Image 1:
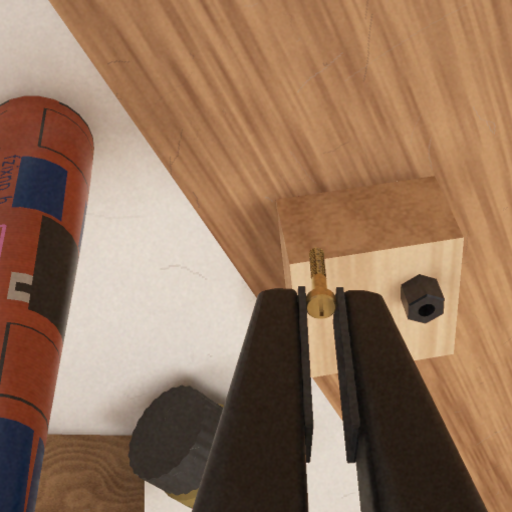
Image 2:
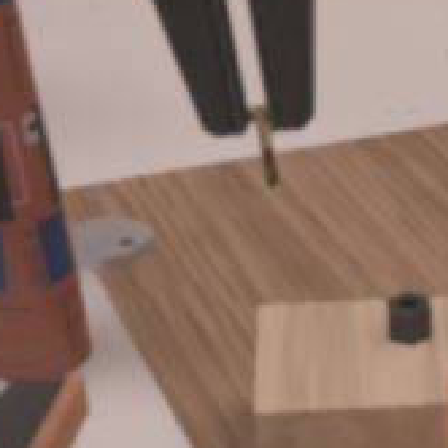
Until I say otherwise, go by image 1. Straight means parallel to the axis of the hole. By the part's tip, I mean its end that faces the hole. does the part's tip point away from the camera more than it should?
yes

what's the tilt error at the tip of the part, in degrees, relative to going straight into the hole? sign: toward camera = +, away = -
-8°

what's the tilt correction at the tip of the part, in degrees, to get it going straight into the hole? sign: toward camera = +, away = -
+8°

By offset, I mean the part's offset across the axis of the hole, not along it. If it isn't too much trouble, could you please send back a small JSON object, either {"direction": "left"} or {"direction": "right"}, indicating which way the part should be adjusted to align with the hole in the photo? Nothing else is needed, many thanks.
{"direction": "right"}

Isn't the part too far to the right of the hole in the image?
No

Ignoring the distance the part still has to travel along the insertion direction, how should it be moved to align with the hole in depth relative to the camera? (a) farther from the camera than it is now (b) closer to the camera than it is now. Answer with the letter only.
a

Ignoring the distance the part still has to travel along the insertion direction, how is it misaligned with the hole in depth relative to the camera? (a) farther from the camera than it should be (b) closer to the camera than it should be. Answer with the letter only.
b

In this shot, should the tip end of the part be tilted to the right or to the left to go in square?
It should be tilted to the left.
